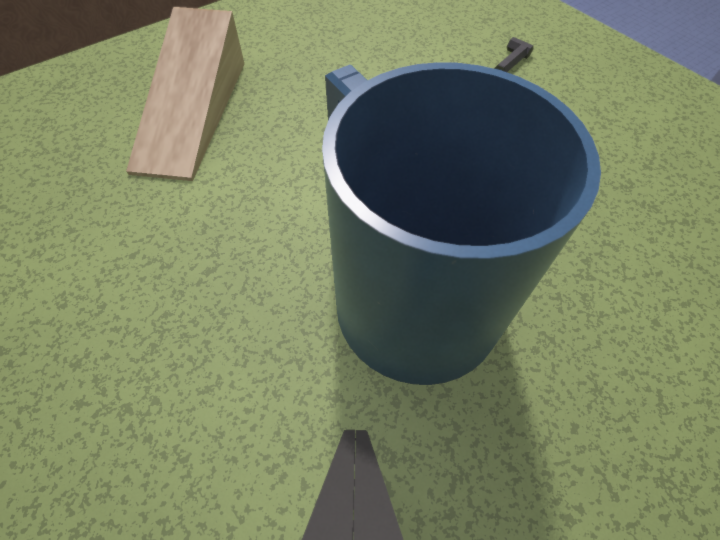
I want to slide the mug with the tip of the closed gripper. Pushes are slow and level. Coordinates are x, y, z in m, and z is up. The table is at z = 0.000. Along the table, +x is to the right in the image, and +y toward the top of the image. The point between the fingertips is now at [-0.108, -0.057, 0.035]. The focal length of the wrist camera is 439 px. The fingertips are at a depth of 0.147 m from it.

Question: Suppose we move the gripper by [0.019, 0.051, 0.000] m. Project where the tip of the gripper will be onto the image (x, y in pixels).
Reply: [404, 299]

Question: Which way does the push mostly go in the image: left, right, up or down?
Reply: up

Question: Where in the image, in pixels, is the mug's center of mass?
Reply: [421, 243]

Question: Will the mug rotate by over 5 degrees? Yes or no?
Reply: No

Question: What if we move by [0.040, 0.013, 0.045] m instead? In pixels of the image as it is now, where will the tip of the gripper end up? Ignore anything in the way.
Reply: [507, 347]

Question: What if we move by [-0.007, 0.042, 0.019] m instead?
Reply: [336, 295]
